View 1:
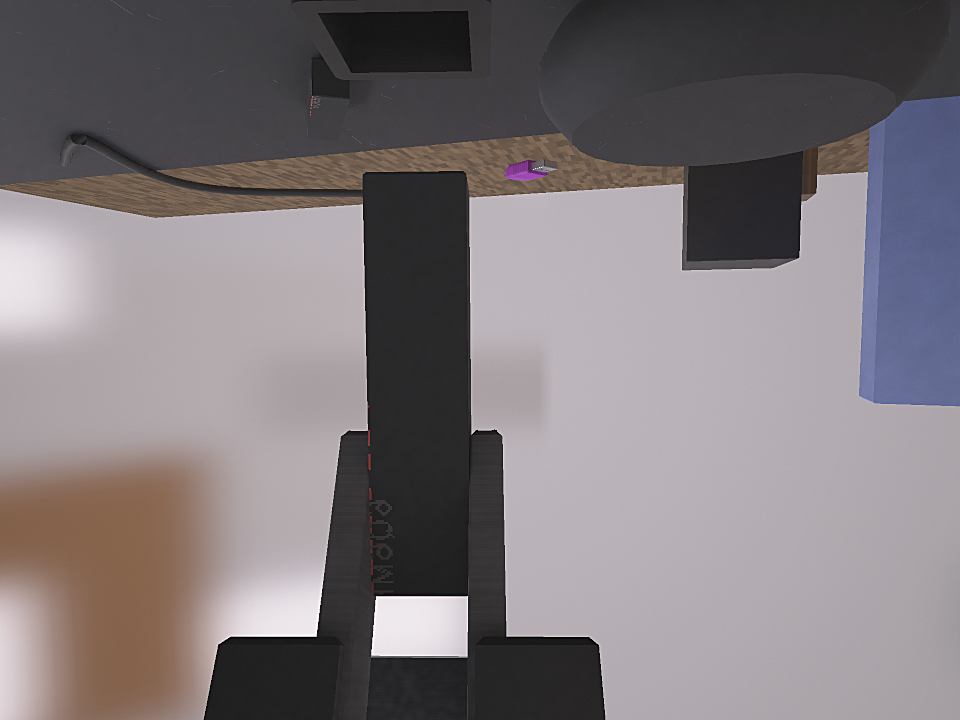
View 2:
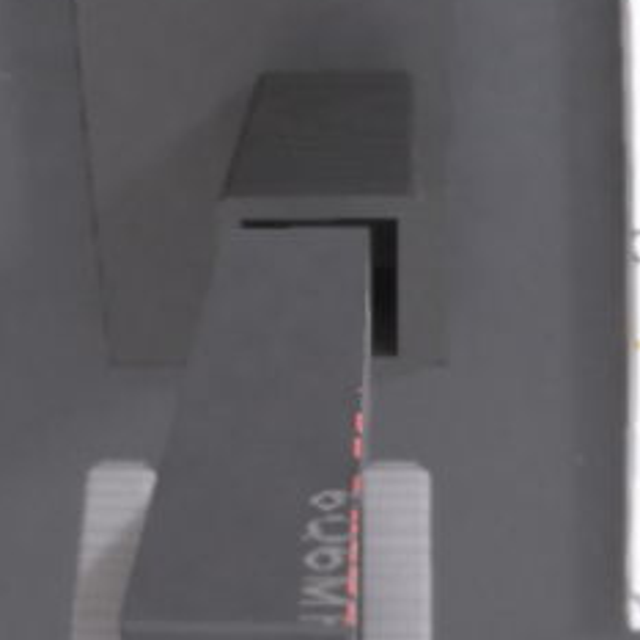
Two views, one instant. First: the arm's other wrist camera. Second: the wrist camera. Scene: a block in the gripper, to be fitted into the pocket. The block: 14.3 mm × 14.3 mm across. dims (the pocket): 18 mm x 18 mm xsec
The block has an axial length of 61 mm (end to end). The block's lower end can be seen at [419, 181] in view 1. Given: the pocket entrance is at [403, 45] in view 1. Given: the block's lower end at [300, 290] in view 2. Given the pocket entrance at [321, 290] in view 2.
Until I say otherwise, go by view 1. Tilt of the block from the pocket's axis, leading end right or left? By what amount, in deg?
0°
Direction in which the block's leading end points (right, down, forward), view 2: [0.01, -0.44, 0.90]
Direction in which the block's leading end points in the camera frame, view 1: [-0.01, -1.00, -0.08]
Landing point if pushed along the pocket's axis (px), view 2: [309, 227]
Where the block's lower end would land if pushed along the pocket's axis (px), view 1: [418, 69]
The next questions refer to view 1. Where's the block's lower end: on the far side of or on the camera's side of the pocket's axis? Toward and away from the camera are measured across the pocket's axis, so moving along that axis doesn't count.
Far side
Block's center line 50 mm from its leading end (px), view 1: [424, 509]
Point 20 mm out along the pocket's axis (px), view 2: [312, 375]
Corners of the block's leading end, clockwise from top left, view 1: [366, 172], [463, 170], [466, 190], [382, 191]
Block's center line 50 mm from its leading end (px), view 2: [256, 605]
